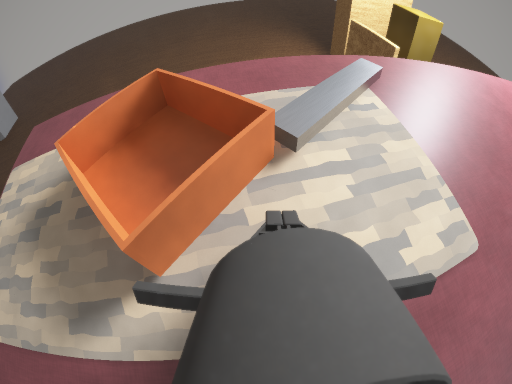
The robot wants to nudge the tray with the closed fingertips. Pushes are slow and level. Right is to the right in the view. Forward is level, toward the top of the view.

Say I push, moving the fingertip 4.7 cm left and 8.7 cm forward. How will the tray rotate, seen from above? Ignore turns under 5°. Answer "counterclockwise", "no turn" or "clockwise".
counterclockwise
